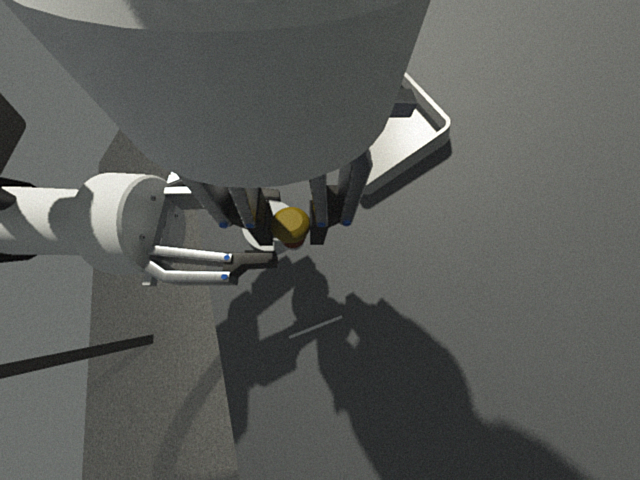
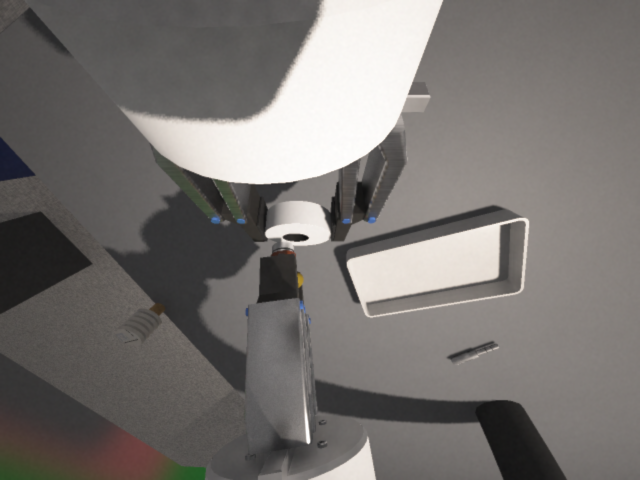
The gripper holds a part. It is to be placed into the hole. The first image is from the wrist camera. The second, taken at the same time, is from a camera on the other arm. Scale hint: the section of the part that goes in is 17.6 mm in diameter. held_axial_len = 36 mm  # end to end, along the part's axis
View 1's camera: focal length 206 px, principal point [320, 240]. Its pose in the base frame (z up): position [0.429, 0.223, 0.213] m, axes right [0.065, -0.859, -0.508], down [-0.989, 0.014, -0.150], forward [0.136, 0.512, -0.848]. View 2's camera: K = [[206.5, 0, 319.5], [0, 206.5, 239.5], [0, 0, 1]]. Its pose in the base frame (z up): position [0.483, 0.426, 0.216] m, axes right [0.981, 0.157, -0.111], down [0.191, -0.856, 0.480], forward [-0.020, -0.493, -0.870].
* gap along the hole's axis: 1.9 mm
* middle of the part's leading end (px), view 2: [282, 246]
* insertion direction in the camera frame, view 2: [-0.01, -0.95, 0.31]
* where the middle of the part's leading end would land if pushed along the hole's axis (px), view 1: [293, 242]
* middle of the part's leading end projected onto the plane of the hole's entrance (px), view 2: [283, 244]
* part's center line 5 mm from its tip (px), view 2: [283, 251]
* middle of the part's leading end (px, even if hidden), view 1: [293, 241]
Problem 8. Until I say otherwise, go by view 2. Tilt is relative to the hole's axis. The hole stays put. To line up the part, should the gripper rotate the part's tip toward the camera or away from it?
Rotate the tip 11.0° toward the camera.
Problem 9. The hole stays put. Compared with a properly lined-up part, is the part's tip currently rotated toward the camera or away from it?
The tip is rotated 11.0° away from the camera.
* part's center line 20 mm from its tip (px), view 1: [291, 230]
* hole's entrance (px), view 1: [275, 227]
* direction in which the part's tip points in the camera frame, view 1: [-0.03, 0.43, 0.90]
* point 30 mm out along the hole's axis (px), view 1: [275, 212]
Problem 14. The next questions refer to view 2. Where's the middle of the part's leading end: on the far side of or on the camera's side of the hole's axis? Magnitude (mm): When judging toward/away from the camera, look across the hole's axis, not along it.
18.0 mm to the far side
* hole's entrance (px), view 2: [295, 237]
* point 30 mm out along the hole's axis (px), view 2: [294, 278]
